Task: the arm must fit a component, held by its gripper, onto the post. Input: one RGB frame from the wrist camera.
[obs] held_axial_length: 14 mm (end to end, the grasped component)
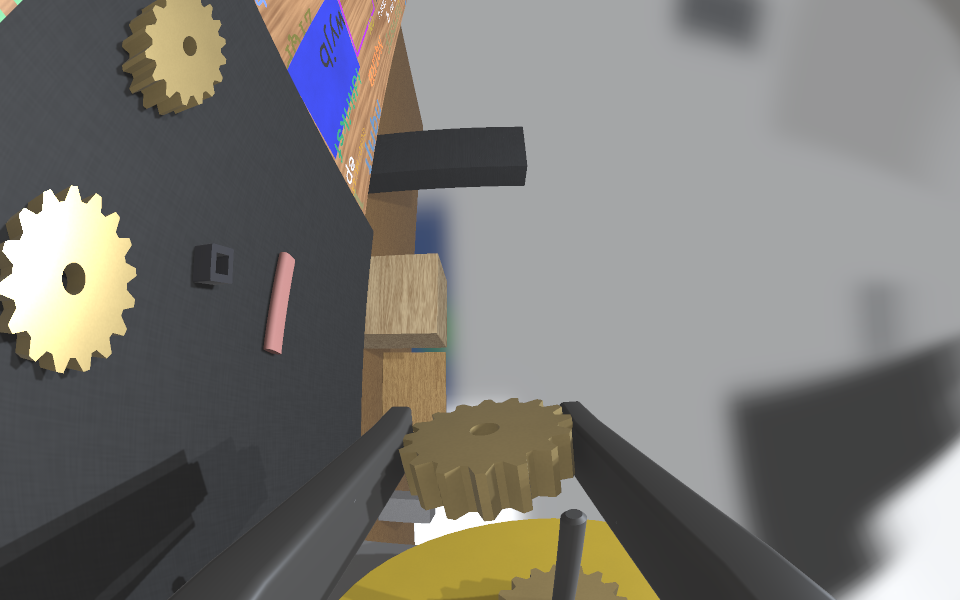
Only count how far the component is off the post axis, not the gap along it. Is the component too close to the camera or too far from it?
Too far
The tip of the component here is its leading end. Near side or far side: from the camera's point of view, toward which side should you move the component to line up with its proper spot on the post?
Near side
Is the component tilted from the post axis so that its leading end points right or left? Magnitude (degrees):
7° right
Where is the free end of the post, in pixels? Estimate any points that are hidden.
(574, 513)
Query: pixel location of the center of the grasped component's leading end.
(491, 470)
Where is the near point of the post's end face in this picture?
(574, 518)
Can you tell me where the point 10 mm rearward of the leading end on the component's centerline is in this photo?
(486, 441)
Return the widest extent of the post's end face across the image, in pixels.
17
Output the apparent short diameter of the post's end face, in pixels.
10
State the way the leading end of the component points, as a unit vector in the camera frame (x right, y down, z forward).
[0.16, 0.99, 0.07]
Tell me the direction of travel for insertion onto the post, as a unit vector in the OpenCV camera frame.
[0.03, 1.00, 0.07]
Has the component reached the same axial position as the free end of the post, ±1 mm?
No
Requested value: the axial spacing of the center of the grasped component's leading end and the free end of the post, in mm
14
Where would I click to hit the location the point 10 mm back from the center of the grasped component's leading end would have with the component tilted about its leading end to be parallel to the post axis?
(491, 441)
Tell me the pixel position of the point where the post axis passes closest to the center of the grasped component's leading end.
(577, 475)
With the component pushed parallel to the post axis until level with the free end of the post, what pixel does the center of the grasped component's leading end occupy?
(492, 507)
